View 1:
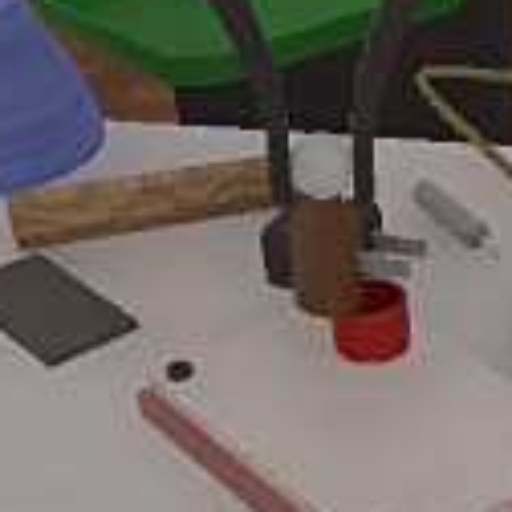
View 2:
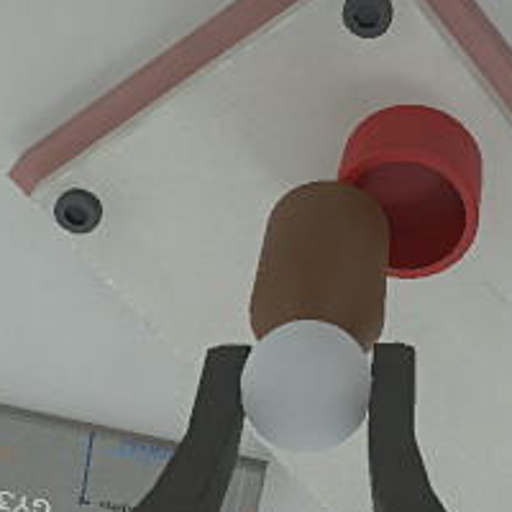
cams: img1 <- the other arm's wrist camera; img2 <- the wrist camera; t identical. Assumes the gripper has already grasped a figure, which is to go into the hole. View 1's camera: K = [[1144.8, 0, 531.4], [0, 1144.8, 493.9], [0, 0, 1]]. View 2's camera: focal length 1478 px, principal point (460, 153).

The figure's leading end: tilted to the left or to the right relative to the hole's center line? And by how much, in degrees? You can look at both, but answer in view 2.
Left, 4°
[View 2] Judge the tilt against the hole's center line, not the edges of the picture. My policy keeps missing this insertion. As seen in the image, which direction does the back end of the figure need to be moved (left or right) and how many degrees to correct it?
Left, 4 degrees
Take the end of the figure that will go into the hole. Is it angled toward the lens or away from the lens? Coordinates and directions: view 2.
Away from the lens
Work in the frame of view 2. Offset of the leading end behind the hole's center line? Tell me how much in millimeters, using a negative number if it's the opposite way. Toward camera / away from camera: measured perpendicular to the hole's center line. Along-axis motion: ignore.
4.7
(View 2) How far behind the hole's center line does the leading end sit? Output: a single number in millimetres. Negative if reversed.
4.7
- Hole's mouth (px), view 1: (368, 296)
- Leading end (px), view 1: (327, 302)
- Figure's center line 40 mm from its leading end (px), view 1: (321, 148)
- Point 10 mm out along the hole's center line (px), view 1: (365, 261)
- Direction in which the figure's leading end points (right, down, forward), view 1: [-0.07, 0.77, 0.63]
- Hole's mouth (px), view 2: (403, 216)
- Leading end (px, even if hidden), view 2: (328, 233)
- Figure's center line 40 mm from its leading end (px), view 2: (304, 407)
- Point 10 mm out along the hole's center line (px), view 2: (397, 254)
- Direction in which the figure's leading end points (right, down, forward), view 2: [-0.02, -0.43, 0.90]
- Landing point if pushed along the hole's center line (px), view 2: (328, 231)
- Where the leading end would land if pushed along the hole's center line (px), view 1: (328, 304)
